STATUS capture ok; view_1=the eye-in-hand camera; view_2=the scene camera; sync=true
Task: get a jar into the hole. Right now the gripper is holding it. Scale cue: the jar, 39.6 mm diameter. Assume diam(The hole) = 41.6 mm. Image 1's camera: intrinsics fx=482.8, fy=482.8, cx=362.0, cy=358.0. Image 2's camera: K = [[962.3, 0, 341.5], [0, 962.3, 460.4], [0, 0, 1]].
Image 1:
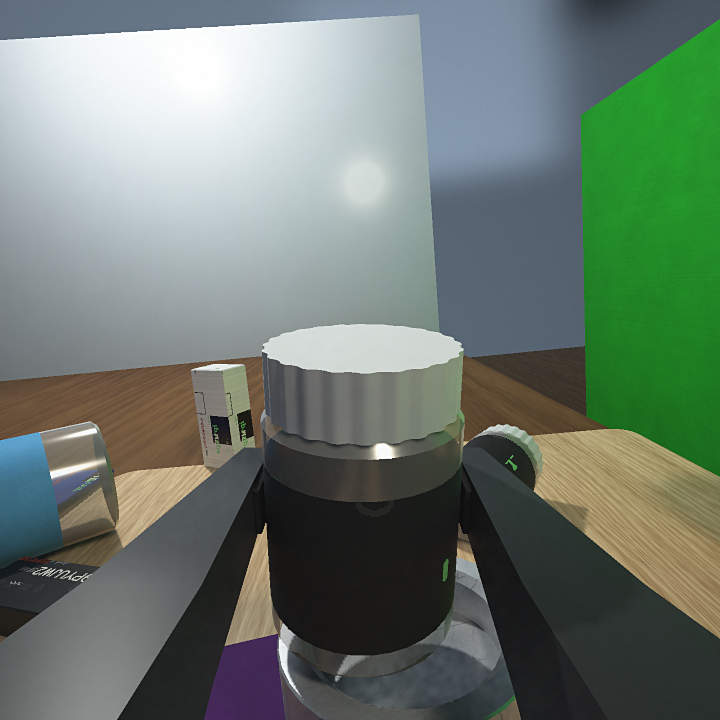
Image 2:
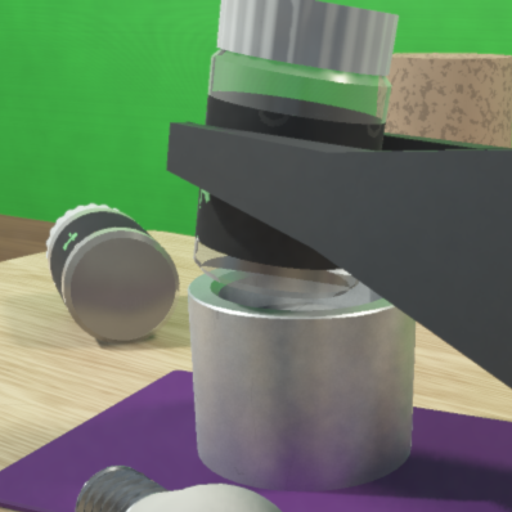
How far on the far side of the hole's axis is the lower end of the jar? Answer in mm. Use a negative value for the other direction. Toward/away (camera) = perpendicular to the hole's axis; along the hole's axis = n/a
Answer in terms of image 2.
-6.5
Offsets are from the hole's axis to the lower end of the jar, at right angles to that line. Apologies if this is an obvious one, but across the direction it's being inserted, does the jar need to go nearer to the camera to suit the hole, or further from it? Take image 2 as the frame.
further
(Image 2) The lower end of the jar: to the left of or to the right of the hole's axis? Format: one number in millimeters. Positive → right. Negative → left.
-6.4
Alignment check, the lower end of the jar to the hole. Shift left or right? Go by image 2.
Right
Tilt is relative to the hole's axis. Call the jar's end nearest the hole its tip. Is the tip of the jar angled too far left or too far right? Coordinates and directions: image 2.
Too far left
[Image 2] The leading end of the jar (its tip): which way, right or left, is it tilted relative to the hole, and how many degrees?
Left, 9°
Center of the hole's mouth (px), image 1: (404, 620)
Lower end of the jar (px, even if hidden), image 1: (362, 604)
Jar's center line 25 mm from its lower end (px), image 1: (362, 506)
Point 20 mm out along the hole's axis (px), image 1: (397, 536)
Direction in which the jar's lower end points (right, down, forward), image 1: [0.00, 0.96, 0.27]
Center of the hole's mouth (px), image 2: (302, 284)
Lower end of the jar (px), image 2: (276, 275)
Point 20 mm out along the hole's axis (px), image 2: (301, 201)
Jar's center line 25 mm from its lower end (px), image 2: (289, 168)
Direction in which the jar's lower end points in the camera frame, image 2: [-0.15, 0.90, 0.42]
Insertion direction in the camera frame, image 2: [0.00, 0.91, 0.42]
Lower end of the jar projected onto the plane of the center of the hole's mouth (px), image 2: (276, 291)
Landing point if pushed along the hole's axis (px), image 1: (364, 620)
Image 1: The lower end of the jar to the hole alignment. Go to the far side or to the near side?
Near side
